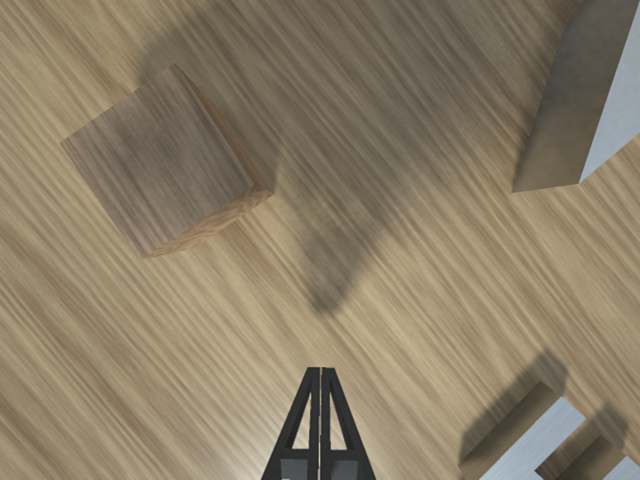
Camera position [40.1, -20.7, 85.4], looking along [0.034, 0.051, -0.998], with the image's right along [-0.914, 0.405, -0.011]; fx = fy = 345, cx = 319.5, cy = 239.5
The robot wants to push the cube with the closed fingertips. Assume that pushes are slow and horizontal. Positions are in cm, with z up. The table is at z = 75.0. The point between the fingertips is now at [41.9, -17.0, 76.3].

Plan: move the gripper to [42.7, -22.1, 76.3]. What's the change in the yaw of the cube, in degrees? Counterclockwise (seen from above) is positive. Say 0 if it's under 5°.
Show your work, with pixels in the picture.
The push goes from [320, 372] to [212, 210].
In the picture, it goes mostly up.
The center of mass is at [185, 172].
The push's line passes through the center of mass.
Pushing up, through the center of mass, slides it with almost no turn.
Answer: 0
